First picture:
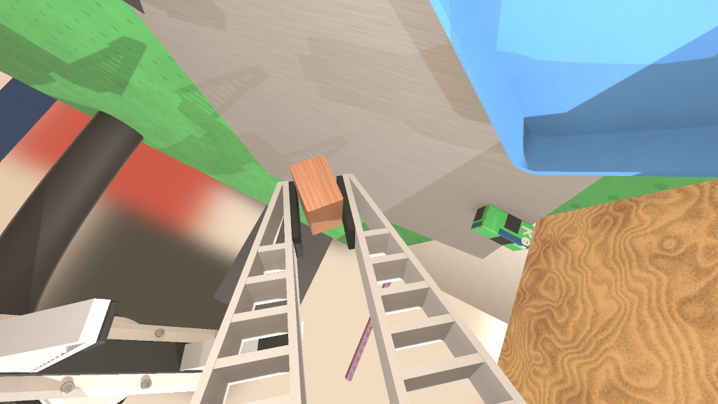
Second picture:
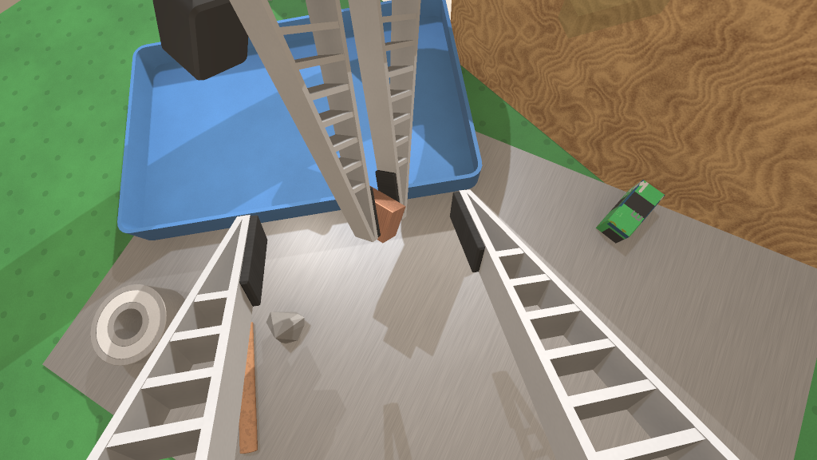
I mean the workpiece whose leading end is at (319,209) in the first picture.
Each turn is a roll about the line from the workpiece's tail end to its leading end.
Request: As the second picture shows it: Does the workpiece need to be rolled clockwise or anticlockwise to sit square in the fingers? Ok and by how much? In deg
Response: Anticlockwise, 13°
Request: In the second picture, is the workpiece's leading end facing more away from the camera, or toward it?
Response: Toward
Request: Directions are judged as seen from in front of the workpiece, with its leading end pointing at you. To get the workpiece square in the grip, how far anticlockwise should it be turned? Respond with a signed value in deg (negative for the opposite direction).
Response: 13
